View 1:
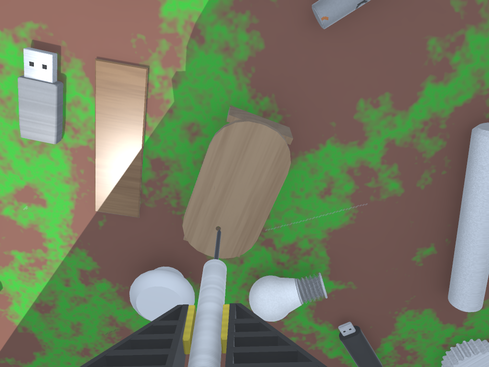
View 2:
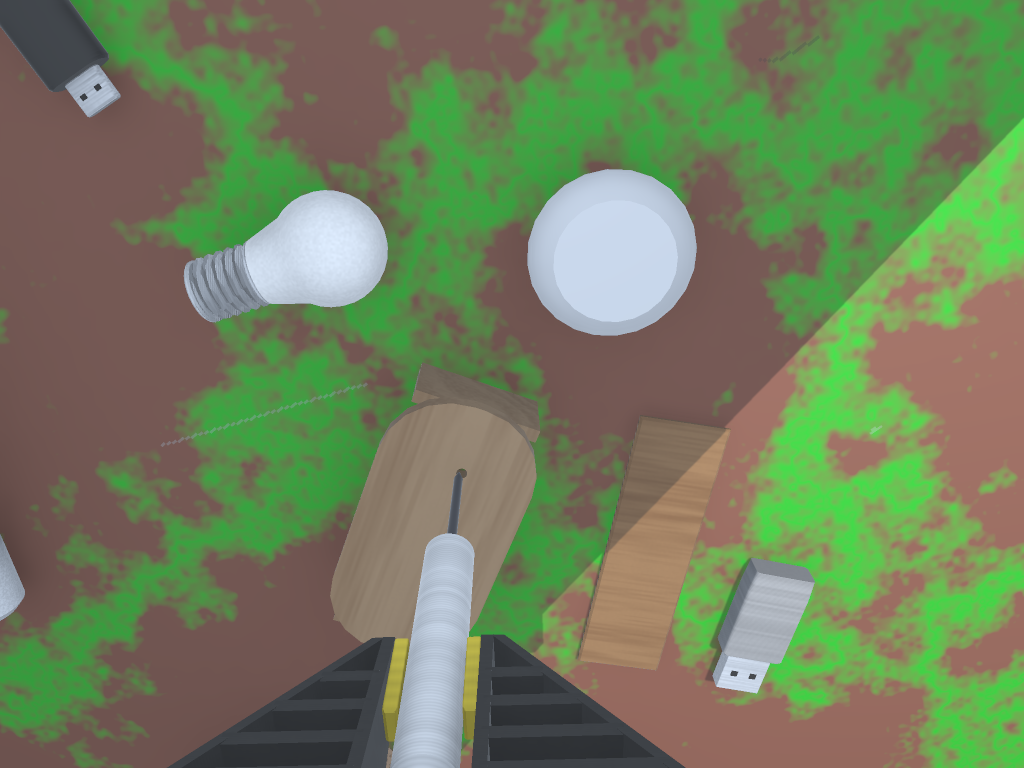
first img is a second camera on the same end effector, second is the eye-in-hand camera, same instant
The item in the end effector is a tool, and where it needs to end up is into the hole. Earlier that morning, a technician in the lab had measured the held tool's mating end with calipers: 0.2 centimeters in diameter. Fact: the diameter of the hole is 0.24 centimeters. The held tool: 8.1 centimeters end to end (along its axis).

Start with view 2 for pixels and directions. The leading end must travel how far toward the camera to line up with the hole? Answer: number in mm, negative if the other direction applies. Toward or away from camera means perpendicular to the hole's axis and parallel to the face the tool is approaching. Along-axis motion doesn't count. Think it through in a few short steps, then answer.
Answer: View 2: leading end at [459, 472], hole at [461, 473]
View 1: leading end at [219, 229], hole at [218, 228]
Let g be the gap along the axis, d the offset away from view 2's camera, and s the offset to the right in view 2
s ≈ -0.6 mm
In view 2 it looks -0.2 mm out along the axis: 0.49 g + 0.87 d = -0.2
In view 1 it looks 0.3 mm out along the axis: 0.54 g - 0.84 d + 0.03 s = 0.3
Solving: g = 0.1 mm, d = -0.3 mm
Answer: -0.3
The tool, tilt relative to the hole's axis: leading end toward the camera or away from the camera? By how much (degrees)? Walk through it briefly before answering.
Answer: If it were straight, the tool would be seen about 29° from end-on
It's seen about 31° from end-on
Its rear end leans 31 - 29 = 2° away from the camera, so its leading end points toward the camera
Answer: 2° toward
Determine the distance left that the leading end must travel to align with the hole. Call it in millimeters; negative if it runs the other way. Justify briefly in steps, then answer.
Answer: Leading end at [459, 472], hole at [461, 473]
Gap along the axis ≈ 0.2 mm
Pushed straight in, it lands at [459, 472]
Its miss has a component of 2.7 px left
Scale that way ≈ 4.52 px/mm
Offset = 2.7 / 4.52 = 0.6 mm
Answer: -0.6
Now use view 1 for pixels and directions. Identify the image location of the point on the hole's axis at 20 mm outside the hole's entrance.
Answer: [214, 254]
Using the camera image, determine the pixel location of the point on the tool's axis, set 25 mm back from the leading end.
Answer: [215, 261]
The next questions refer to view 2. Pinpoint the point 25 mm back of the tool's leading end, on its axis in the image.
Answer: [451, 538]
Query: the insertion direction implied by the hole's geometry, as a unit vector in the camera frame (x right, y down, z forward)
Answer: [-0.01, -0.39, 0.92]
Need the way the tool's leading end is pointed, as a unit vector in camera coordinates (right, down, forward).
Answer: [0.00, -0.41, 0.91]
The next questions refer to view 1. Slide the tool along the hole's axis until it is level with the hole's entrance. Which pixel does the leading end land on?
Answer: [219, 229]
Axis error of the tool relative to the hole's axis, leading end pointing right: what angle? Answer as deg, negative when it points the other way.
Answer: 0
